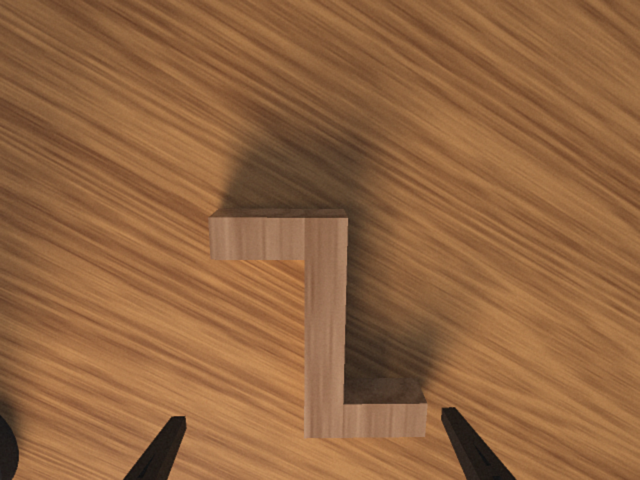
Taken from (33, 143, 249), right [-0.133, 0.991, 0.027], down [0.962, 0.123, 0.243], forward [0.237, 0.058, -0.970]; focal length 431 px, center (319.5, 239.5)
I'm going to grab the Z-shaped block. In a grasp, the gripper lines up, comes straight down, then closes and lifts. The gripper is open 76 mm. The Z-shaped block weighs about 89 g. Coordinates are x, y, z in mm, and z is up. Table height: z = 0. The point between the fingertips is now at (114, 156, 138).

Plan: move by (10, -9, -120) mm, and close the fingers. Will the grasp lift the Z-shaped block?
Yes

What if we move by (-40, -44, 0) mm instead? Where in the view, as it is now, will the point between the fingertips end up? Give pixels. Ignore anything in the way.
(171, 272)

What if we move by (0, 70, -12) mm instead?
(520, 414)

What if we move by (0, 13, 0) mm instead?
(357, 422)

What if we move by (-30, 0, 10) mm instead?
(330, 342)

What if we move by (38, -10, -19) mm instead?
(272, 473)

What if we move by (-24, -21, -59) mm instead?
(269, 271)

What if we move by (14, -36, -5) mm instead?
(193, 435)
